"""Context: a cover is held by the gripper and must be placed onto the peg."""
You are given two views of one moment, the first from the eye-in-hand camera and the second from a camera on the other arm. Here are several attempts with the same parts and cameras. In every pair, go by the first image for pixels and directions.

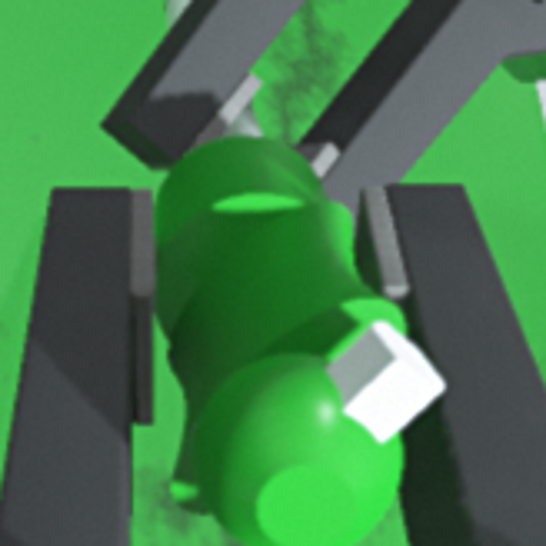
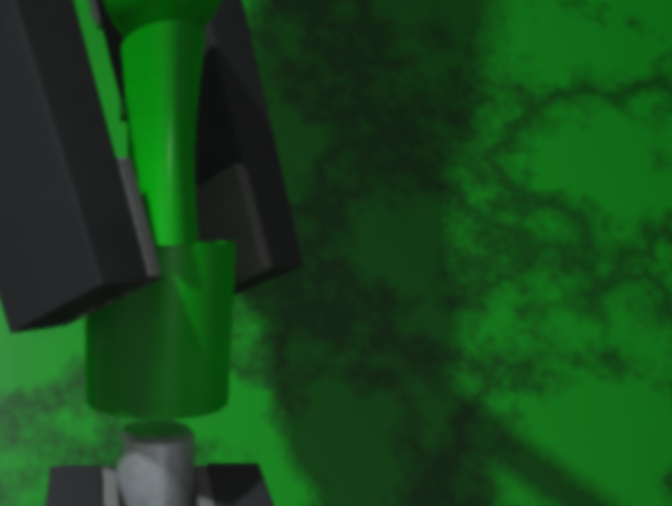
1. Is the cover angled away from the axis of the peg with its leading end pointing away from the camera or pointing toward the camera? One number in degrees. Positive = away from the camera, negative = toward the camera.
0
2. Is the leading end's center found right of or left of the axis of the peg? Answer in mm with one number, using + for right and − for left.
0.0
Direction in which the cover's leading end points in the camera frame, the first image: [0.03, -0.33, 0.94]

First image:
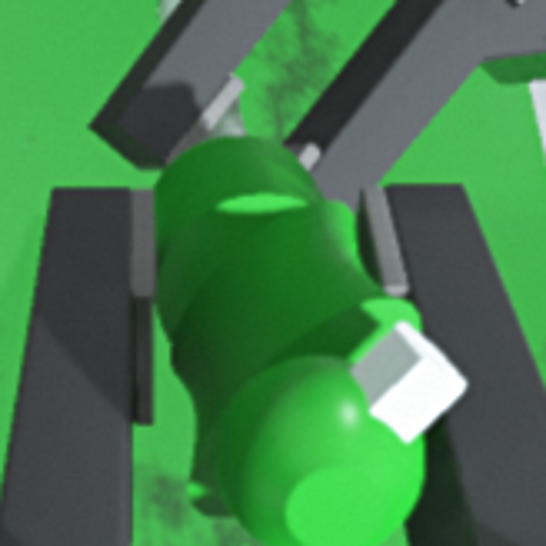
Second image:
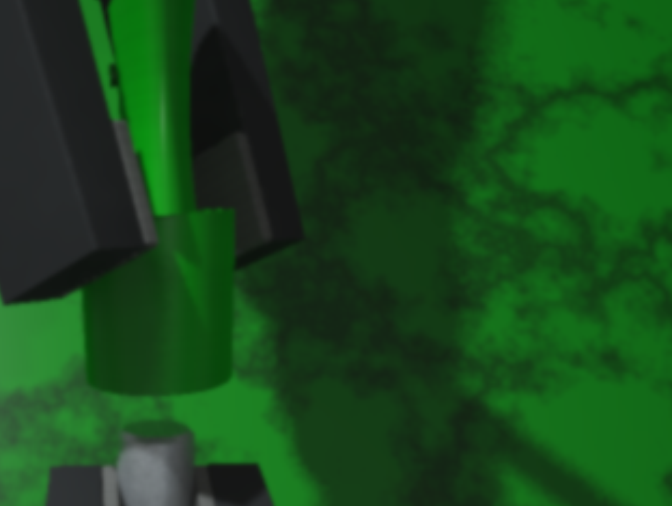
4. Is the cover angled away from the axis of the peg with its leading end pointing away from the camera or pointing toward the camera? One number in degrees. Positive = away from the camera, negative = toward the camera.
-1
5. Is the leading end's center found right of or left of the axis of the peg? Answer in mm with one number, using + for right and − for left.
1.3
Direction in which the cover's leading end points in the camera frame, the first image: [-0.02, -0.33, 0.94]

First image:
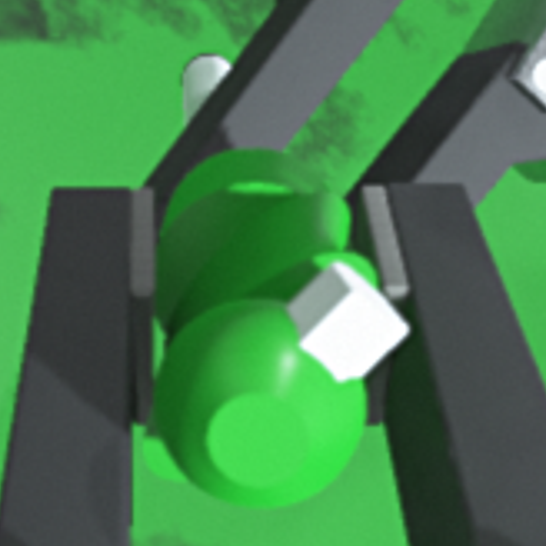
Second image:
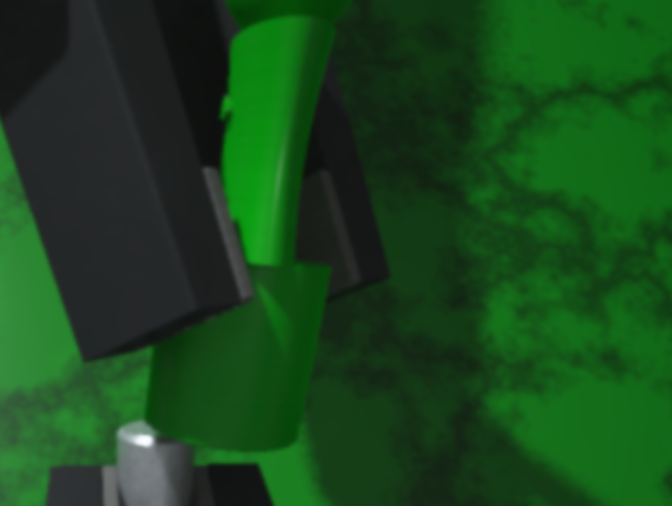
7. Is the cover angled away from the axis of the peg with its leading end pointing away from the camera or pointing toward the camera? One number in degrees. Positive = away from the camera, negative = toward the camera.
5
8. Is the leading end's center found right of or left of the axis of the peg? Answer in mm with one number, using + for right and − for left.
2.7
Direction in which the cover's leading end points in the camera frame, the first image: [0.11, -0.22, 0.97]
